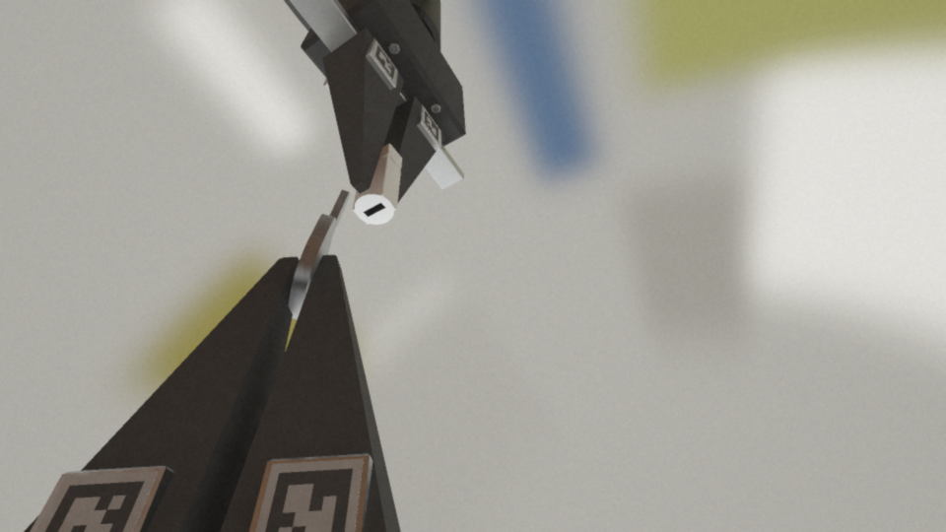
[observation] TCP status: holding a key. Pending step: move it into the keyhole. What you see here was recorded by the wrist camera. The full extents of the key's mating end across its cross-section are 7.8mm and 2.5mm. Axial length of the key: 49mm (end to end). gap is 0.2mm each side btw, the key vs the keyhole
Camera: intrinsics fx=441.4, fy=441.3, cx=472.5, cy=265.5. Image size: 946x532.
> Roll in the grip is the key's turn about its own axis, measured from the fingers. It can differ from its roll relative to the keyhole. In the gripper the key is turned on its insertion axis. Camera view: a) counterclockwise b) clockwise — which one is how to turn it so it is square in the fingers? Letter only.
a
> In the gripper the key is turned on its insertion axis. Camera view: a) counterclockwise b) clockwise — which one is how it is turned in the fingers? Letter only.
b
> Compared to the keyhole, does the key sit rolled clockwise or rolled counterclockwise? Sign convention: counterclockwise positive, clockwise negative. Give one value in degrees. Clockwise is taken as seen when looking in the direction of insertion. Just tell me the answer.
38
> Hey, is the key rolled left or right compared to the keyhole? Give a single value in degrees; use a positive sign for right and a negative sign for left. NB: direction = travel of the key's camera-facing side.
-38
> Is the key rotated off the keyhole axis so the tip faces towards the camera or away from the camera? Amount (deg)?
Away, 2°
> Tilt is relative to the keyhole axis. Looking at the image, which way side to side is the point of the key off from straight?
Right
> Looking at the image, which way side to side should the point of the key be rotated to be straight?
Left
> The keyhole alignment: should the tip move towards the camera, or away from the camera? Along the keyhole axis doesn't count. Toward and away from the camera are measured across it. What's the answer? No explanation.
Away
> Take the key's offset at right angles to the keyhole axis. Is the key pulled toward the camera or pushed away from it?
pulled
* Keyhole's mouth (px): (374, 209)
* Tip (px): (345, 194)
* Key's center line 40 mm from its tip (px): (307, 278)
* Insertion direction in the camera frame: [-0.05, -0.73, 0.68]
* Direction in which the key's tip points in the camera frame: [0.05, -0.68, 0.73]
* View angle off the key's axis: 39°
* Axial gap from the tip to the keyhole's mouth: 0.0030 m
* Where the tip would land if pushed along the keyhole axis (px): (347, 189)
